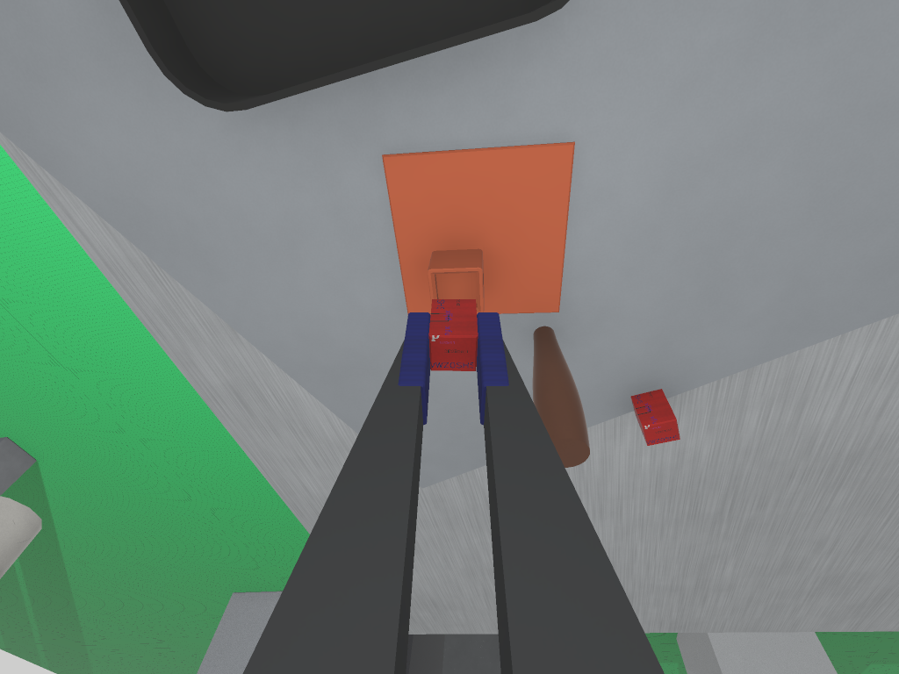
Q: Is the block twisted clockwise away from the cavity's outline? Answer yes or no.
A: Yes

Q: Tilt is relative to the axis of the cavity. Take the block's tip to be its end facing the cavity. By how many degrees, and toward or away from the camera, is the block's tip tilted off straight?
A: 1.9 degrees, toward the camera.

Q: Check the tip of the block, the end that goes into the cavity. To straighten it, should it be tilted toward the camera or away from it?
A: Away from it

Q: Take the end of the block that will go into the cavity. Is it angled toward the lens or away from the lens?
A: Toward the lens

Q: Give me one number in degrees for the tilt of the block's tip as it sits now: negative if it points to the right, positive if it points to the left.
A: +3.1°

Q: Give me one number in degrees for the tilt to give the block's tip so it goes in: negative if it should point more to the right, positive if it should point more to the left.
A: -3.1°

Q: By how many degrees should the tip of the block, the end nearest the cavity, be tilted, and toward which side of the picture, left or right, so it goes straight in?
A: 3.1° to the right
